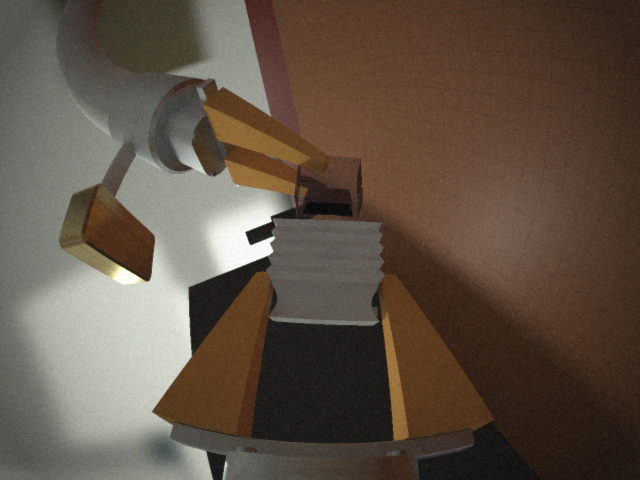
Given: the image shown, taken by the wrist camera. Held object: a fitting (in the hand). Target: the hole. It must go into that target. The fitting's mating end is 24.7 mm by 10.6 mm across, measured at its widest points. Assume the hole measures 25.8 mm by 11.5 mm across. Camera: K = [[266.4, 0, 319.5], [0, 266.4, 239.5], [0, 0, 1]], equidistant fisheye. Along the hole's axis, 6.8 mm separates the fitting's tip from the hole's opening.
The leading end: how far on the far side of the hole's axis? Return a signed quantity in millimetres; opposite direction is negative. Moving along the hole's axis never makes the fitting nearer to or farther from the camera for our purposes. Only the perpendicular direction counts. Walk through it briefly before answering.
Leading end at (327, 217), hole at (327, 209)
Gap along the axis ≈ 6.8 mm
Pushed straight in, it lands at (328, 205)
Its miss has a component of 3.7 px towards the camera
Scale that way ≈ 1.1 px/mm
Offset = 3.7 / 1.1 = 3.4 mm
Final answer: -3.4
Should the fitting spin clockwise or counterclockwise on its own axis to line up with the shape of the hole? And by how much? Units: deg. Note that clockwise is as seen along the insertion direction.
1° clockwise
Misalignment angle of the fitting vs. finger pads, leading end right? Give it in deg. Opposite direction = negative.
1
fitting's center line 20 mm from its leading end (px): (326, 258)
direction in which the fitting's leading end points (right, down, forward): [0.05, -0.90, 0.42]
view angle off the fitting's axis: 60°
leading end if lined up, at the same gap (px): (327, 221)
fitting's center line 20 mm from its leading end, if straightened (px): (326, 258)
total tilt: 0°
